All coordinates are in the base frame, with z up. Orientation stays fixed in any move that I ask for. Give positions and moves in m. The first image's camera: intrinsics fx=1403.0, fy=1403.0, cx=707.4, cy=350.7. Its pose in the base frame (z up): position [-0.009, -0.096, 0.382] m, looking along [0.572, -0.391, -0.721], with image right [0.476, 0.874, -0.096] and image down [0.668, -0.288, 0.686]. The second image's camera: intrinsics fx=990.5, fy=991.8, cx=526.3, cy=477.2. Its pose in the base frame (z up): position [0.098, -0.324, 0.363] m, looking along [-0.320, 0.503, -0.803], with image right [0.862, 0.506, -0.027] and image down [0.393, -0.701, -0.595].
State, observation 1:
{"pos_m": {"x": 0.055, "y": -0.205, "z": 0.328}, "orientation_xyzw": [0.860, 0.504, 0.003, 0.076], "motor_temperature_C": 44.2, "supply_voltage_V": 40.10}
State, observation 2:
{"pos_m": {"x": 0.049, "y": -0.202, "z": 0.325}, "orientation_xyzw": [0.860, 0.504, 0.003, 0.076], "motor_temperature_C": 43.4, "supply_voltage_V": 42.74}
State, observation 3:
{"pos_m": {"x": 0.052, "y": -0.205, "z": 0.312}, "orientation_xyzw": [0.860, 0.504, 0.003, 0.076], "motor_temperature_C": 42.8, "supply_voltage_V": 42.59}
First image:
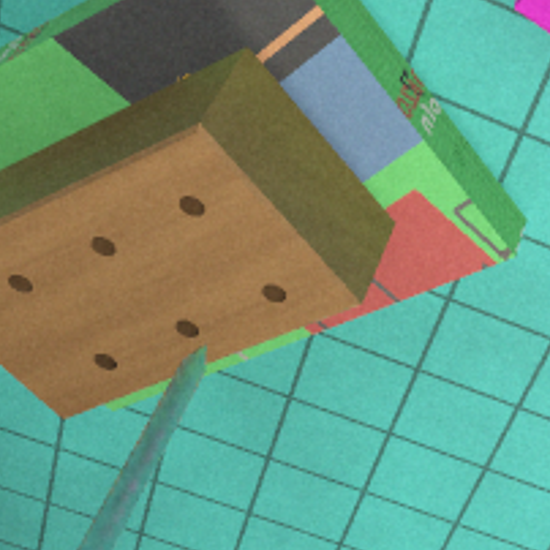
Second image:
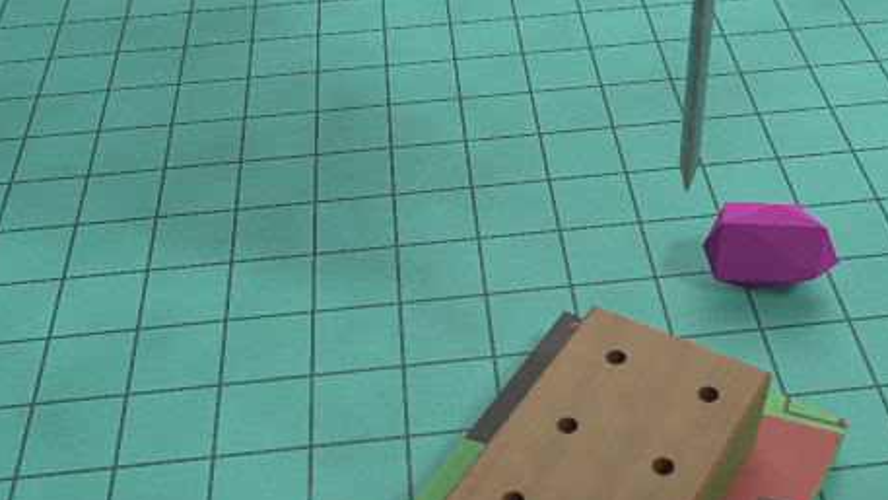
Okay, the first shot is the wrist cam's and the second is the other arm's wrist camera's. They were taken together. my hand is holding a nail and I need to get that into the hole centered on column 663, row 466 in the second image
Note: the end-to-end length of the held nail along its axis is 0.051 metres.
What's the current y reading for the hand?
-0.205
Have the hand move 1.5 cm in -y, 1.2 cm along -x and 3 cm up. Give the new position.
{"x": 0.040, "y": -0.220, "z": 0.342}
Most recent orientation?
[0.860, 0.504, 0.003, 0.076]
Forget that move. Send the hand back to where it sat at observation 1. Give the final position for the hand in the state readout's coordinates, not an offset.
{"x": 0.055, "y": -0.205, "z": 0.328}
